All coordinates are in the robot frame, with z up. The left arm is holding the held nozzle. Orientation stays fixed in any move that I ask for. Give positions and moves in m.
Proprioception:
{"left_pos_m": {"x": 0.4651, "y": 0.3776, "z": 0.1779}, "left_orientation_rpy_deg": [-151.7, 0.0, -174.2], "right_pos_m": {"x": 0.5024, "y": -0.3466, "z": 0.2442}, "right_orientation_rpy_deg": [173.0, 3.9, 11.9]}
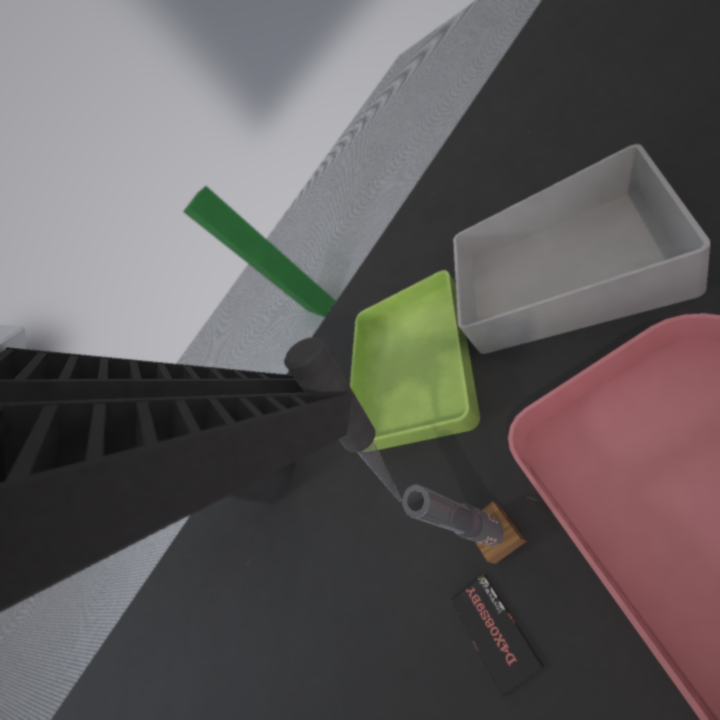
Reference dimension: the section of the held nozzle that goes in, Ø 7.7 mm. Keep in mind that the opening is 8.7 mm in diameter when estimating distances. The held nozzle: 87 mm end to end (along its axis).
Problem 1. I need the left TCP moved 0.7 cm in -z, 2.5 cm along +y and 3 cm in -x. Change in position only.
{"x": -0.0300, "y": 0.0250, "z": -0.0070}
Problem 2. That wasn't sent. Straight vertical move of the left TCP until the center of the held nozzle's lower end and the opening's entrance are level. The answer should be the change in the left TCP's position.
{"x": 0.0000, "y": 0.0000, "z": -0.0106}
